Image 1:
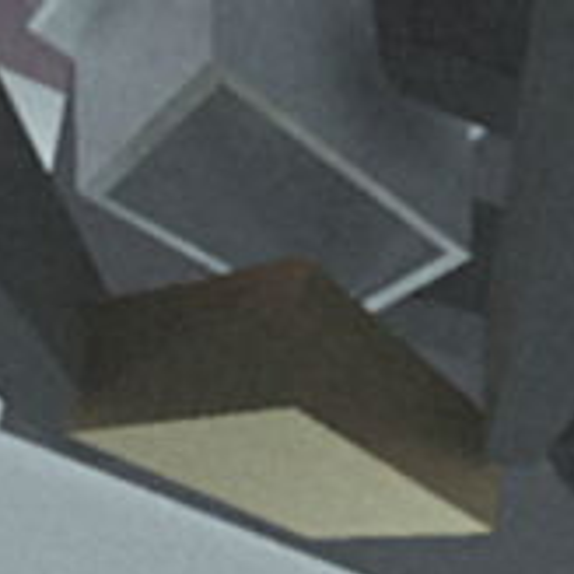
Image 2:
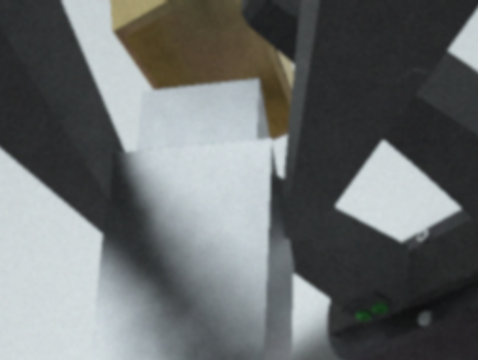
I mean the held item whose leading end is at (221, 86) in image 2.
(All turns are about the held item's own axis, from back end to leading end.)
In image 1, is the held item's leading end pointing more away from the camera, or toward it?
away

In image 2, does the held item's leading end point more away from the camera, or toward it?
toward

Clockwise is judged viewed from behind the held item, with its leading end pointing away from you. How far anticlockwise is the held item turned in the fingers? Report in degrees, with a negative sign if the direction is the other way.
+31

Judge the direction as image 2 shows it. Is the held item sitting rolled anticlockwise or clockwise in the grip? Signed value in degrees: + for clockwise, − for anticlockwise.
+31
